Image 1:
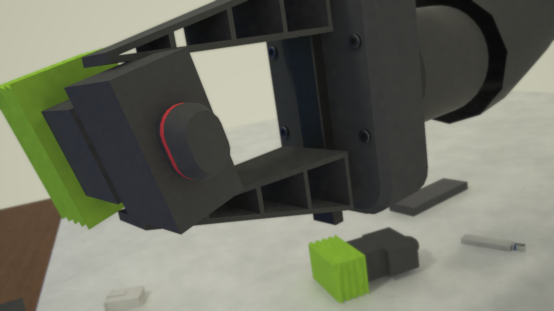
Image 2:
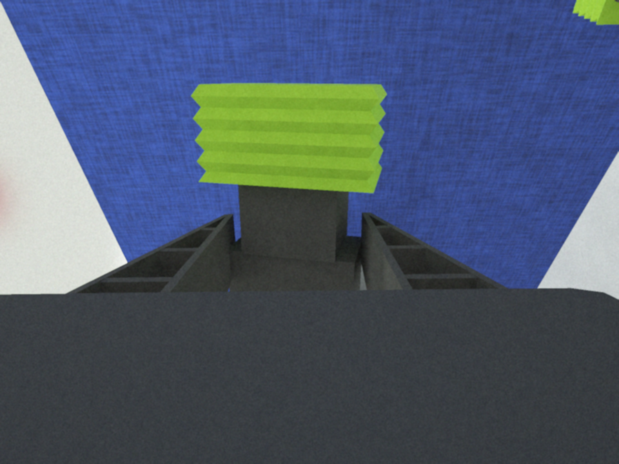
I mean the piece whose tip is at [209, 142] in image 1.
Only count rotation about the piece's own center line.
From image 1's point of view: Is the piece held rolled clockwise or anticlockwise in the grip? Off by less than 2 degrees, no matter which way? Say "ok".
anticlockwise
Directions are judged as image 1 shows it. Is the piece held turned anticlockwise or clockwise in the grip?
anticlockwise
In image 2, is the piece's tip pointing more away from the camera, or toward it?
away
